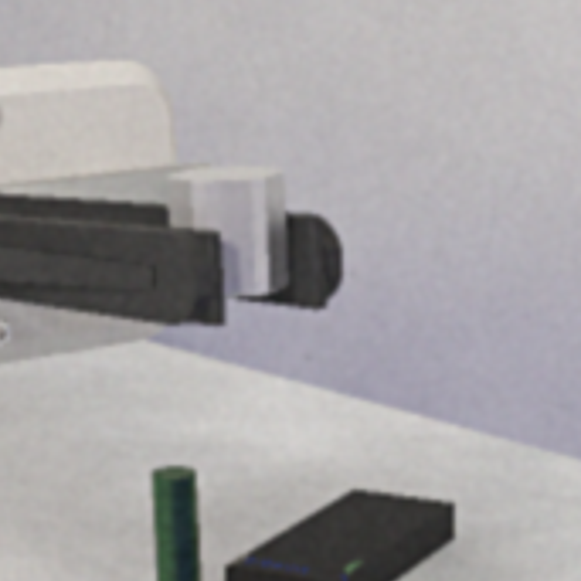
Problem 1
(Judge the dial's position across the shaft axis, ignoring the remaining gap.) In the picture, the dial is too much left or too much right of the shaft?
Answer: Too much right
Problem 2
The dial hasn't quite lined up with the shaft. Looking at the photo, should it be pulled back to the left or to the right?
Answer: It should be pulled back to the left.
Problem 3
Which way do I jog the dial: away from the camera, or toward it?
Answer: away
